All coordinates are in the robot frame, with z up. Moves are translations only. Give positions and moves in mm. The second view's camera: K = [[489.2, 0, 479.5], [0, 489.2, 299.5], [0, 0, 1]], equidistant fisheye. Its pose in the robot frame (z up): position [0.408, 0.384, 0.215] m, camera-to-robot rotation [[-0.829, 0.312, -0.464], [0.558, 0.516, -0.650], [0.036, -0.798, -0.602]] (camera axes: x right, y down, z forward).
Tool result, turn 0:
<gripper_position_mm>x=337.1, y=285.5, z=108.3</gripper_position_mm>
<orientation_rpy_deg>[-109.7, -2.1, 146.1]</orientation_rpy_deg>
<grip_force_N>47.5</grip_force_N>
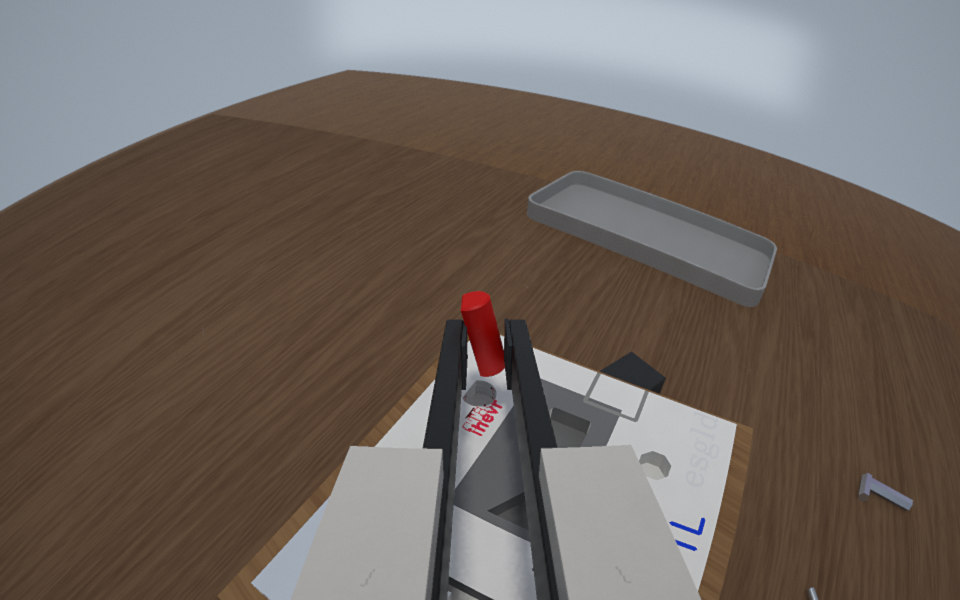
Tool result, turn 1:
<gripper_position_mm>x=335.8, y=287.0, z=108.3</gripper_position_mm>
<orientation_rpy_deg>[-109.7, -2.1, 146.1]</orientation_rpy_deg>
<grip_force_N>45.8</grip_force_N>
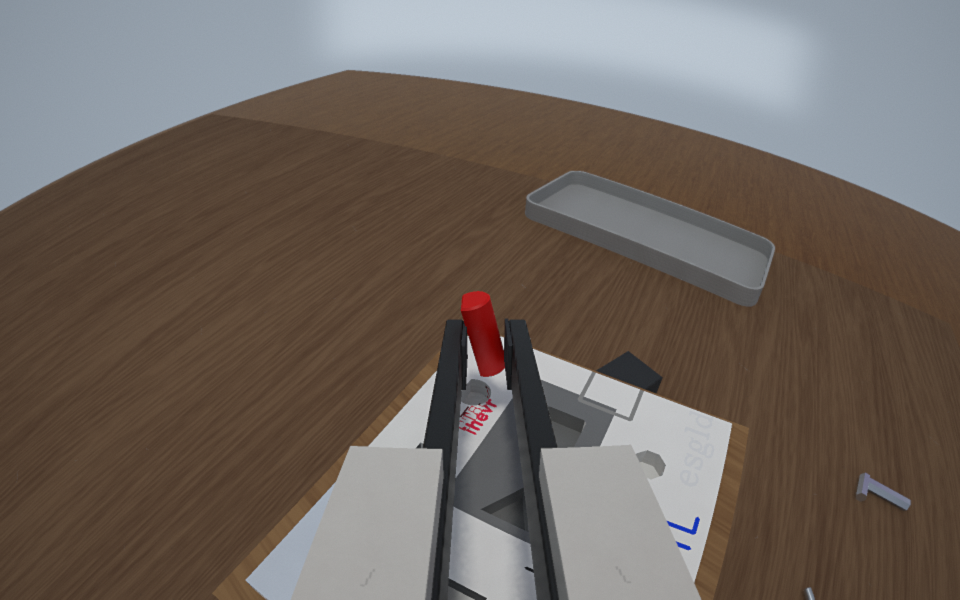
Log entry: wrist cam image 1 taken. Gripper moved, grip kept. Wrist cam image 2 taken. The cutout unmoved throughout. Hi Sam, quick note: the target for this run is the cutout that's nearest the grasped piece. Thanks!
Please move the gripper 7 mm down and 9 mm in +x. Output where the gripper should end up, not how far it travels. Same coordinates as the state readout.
x=344.8, y=287.0, z=101.3
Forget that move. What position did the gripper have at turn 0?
x=337.1, y=285.5, z=108.3
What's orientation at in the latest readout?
[-109.7, -2.1, 146.1]
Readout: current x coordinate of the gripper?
335.8 mm
